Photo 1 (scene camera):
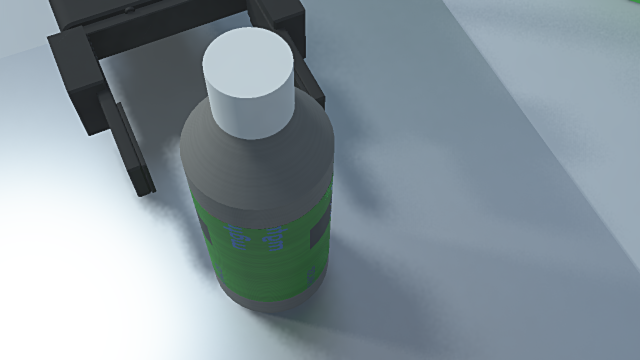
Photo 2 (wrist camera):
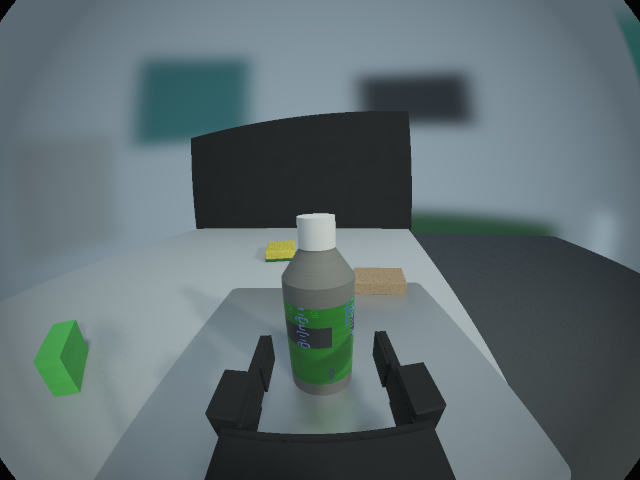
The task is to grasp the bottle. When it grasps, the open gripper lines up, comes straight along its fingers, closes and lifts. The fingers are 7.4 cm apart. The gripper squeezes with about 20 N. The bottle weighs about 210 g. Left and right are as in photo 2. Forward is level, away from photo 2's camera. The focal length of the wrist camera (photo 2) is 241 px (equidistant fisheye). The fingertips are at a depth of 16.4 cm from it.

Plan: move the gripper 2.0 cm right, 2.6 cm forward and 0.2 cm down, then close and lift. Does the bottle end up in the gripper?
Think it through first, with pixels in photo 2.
Open fingertips: (302, 330) and (390, 325)
Their height above the table: 5.7 cm
Way in: a finger hits the bottle at (301, 354).
Answer: No.
